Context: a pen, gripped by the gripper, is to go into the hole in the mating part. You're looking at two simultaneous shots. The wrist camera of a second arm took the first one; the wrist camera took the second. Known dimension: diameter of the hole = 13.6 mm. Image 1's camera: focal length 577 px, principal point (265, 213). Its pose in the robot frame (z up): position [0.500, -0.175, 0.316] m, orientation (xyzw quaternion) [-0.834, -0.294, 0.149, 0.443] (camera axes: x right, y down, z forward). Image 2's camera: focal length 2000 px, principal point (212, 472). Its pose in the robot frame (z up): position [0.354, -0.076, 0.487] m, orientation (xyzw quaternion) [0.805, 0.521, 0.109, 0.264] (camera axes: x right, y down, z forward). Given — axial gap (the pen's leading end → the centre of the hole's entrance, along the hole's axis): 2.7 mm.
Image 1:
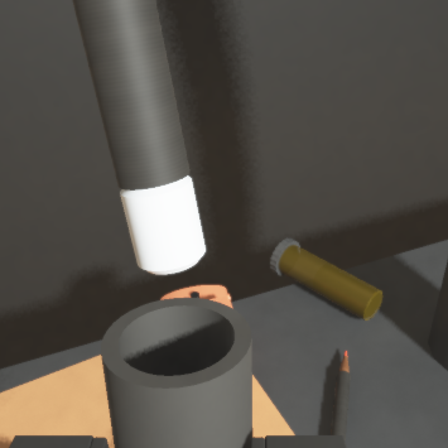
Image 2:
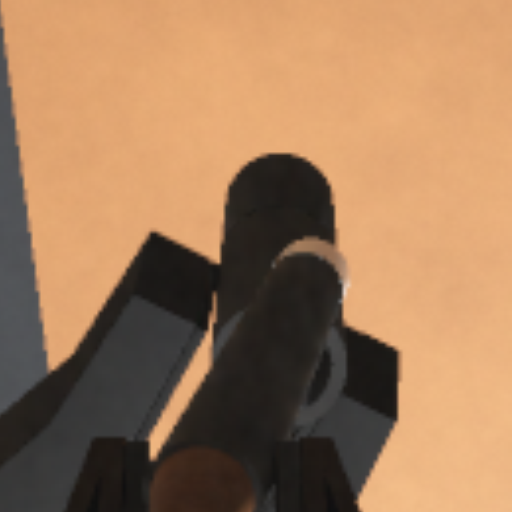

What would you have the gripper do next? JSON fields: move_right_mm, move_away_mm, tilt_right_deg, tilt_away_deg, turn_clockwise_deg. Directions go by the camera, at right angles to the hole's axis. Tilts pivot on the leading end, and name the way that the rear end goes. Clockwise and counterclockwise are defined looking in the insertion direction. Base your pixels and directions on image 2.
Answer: {"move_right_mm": -4.4, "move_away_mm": 12.9, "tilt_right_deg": 5, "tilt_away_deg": 8, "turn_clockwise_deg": 0}
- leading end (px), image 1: (173, 262)
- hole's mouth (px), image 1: (177, 337)
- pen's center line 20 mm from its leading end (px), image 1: (141, 118)
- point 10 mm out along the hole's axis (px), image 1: (171, 263)
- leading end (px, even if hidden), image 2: (311, 274)
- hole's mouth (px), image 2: (278, 366)
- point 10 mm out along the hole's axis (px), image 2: (278, 394)
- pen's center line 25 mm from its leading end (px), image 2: (292, 313)
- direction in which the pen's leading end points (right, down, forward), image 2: [0.13, -0.27, 0.95]
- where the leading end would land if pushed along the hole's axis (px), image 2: (311, 268)
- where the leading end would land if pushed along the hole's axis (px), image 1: (174, 279)
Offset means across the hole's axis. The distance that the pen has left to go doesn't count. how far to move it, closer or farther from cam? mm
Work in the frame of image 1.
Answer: closer, 14 mm
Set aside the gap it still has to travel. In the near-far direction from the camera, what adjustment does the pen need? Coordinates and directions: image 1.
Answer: Move it nearer the camera.
